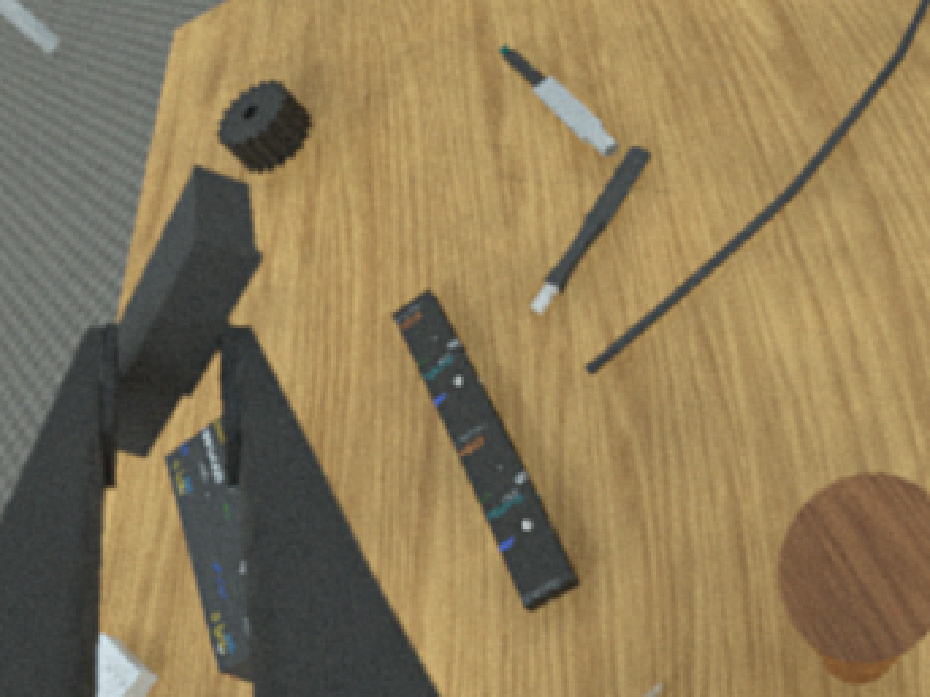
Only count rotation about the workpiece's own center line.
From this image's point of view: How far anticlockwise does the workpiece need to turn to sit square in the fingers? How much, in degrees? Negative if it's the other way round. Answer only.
23

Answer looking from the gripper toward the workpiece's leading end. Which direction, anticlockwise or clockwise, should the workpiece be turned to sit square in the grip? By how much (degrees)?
Anticlockwise, 23°

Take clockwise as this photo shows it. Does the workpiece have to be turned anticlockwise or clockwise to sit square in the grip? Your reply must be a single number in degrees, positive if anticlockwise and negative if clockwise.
23
